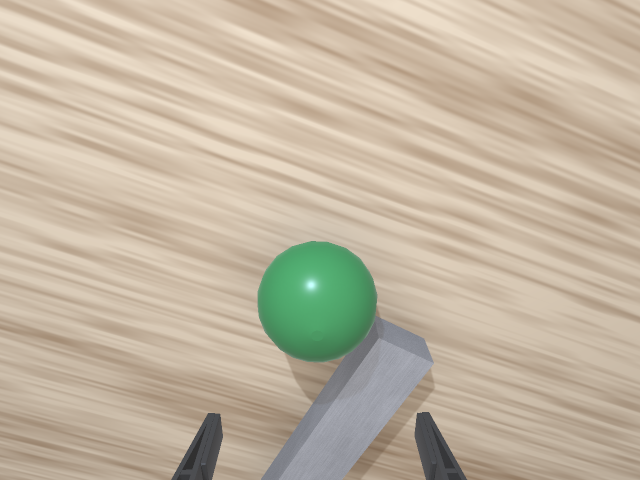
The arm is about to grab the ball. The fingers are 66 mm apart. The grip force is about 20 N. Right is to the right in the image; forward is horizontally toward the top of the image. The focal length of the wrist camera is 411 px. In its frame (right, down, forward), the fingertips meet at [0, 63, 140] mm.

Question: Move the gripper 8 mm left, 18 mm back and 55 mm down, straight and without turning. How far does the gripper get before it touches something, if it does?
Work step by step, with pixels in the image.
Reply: Path of the gripper's tip: [318, 424] to [300, 361]
Height above the table: 90 mm to 35 mm
Nothing is in the way.
Answer: All the way

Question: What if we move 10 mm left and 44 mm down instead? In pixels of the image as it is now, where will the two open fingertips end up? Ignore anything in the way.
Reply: [220, 345] and [370, 345]

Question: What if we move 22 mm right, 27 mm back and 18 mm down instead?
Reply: [292, 440] and [454, 439]
